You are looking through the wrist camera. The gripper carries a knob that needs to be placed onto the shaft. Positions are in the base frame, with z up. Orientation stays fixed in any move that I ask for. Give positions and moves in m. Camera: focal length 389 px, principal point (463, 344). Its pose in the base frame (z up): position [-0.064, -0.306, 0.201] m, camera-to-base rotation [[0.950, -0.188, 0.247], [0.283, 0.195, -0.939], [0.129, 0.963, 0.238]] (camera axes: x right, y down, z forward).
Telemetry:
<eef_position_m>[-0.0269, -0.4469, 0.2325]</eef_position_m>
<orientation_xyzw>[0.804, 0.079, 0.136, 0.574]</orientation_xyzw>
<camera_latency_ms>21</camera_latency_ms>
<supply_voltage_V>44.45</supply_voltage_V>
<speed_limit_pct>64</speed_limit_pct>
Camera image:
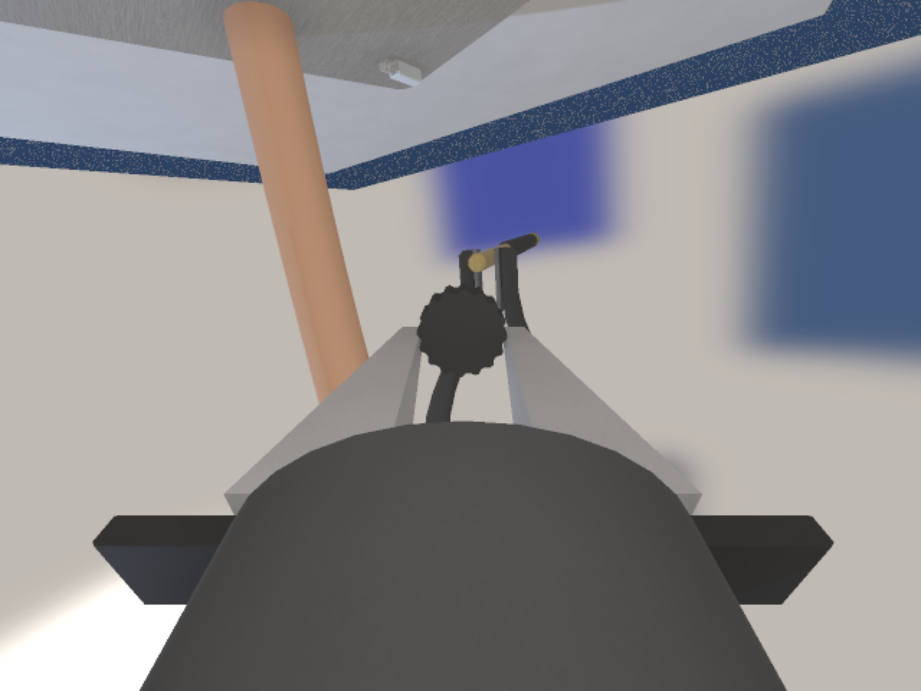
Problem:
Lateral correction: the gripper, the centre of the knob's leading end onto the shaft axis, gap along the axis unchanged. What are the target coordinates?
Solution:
[-0.0215, -0.4420, 0.2105]

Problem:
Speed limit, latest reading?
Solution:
64%
